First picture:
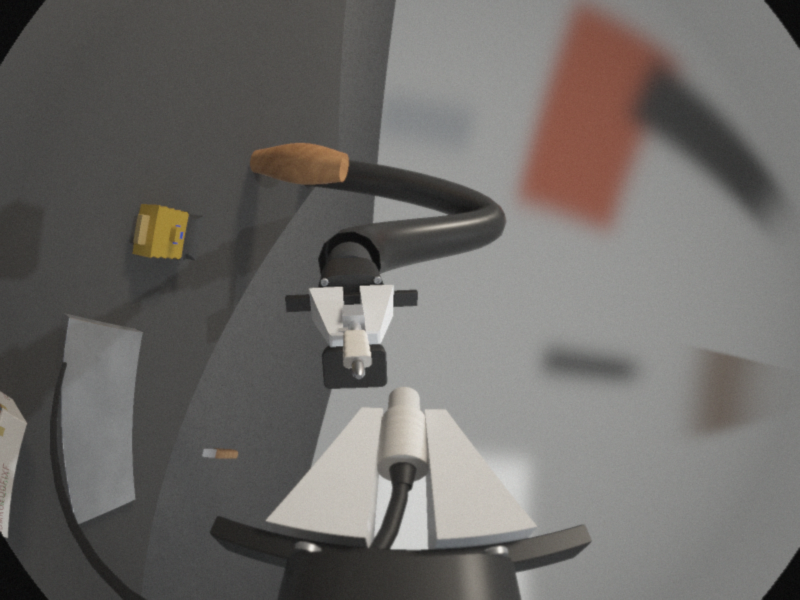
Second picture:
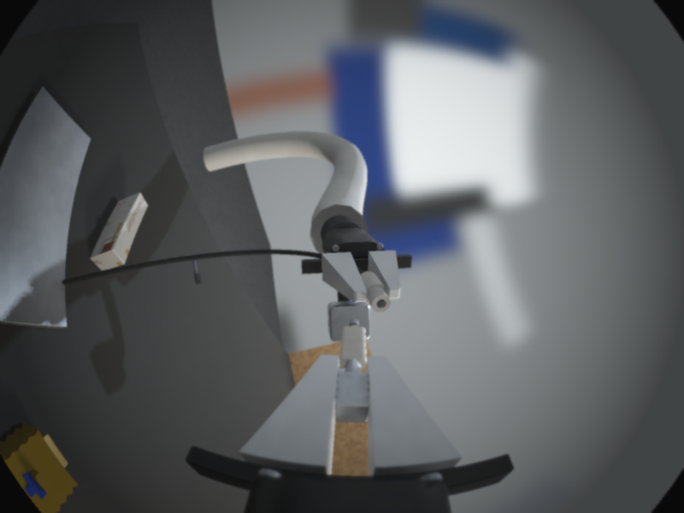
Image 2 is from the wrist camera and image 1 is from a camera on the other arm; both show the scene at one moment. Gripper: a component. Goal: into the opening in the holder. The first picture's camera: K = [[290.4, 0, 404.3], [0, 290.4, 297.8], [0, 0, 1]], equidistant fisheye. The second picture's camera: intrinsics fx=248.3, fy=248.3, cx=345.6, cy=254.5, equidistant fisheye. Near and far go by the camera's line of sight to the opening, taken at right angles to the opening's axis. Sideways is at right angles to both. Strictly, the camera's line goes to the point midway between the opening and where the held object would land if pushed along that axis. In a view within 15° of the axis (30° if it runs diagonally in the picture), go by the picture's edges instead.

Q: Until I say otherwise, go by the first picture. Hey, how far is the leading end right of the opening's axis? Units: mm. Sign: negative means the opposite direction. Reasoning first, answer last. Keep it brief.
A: Leading end at (359, 376), opening at (403, 398)
Gap along the axis ≈ 6.8 mm
Pushed straight in, it lands at (356, 387)
Its miss has a component of 48.8 px left
Scale that way ≈ 2.88 px/mm
Offset = 48.8 / 2.88 = 16.9 mm
Answer: -16.9
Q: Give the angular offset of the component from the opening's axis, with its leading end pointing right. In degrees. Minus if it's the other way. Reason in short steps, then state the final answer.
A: Leading end at (359, 376)
50 mm back along its center line: (353, 320)
If it were straight, that would be at (373, 320)
The difference has a component of 19.7 px left
At about 1.92 px/mm, that's 19.7 / 1.92 = 10.3 mm
Its tail end leans asin(10.3 / 50) = 12° that way, so its leading end points right
Answer: 12
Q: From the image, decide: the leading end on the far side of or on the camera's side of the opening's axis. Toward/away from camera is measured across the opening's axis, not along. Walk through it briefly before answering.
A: The first picture: leading end at (359, 376), opening at (403, 398)
The second picture: leading end at (353, 319), opening at (381, 303)
Let g be the gap along the axis, d the offset away from the first picture's camera, and s the offset to the right in the first picture
s ≈ -17.0 mm
In the first picture it looks 7.6 mm out along the axis: 0.64 g - 0.76 d - 0.1 s = 7.6
In the second picture it looks -16.4 mm across the axis (right is positive): 0.4 d + 0.92 s = -16.4
Solving: g = 7.0 mm, d = -1.9 mm
Answer: camera's side
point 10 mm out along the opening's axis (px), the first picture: (404, 382)
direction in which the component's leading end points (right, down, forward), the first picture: [0.20, 0.35, -0.92]
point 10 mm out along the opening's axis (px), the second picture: (386, 313)
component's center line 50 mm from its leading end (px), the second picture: (352, 394)
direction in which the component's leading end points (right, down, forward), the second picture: [0.04, -0.32, 0.95]
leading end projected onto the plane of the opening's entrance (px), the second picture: (351, 312)
